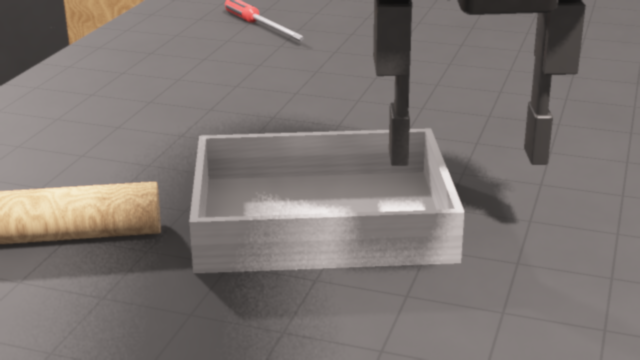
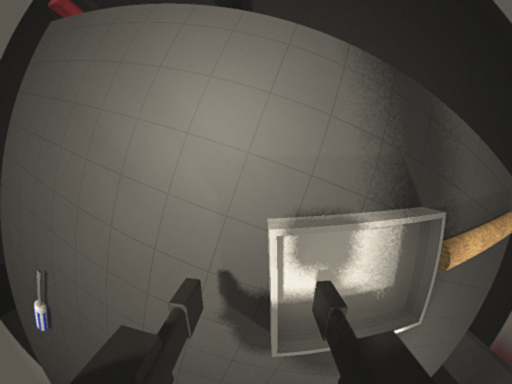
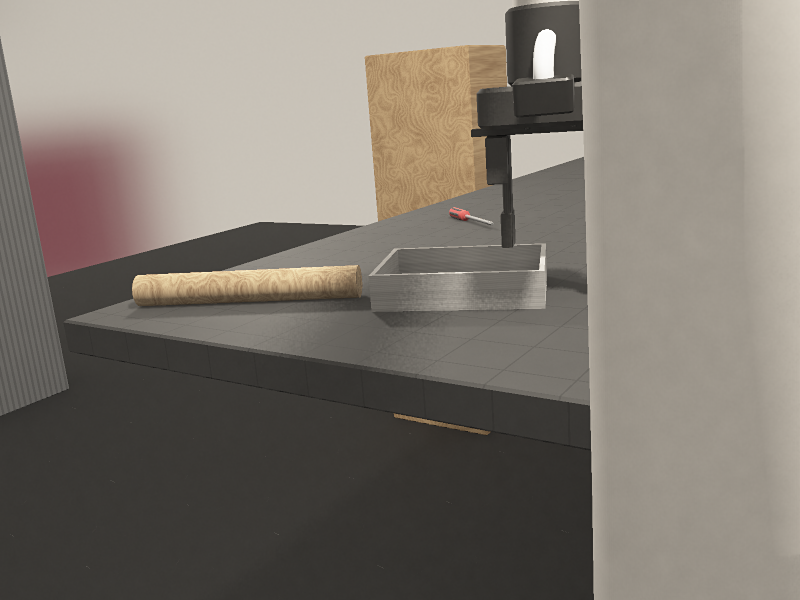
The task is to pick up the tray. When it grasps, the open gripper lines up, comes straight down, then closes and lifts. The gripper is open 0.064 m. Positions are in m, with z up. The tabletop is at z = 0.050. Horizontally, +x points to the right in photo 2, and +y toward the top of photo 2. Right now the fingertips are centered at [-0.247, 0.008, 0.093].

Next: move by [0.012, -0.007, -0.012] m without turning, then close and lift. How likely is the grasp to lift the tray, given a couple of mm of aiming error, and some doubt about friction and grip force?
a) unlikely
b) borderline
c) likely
b

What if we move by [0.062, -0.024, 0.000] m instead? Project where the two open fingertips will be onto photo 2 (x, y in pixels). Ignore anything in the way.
[305, 326] and [392, 312]
